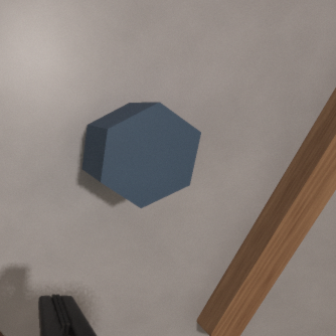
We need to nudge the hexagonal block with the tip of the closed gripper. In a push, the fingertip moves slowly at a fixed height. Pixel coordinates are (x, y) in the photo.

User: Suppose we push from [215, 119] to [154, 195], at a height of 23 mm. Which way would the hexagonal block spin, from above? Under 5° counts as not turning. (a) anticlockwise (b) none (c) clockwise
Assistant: c
